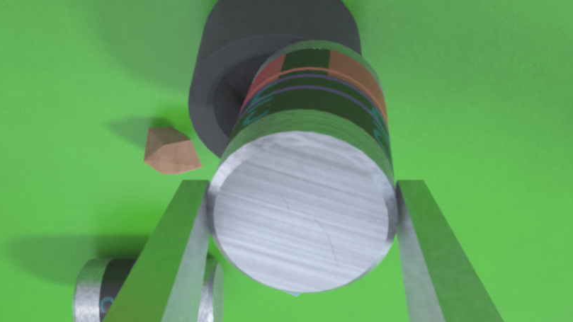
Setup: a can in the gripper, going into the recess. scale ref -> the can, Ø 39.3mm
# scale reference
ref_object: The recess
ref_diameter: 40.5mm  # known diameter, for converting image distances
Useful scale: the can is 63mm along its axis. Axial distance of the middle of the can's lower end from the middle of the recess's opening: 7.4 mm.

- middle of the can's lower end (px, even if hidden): (317, 104)
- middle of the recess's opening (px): (277, 113)
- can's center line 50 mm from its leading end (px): (304, 192)
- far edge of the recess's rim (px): (278, 161)
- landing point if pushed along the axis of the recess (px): (316, 89)

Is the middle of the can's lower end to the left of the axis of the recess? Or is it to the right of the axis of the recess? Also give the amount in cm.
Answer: right, 1.17 cm

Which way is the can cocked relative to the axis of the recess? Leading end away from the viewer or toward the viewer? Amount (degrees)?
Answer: away, 15 degrees

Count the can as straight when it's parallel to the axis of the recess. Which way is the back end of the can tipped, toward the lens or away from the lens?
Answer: Toward the lens

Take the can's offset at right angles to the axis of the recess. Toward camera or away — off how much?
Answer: 9.5 mm toward the camera.

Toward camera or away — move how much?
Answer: 9.5 mm away from the camera.
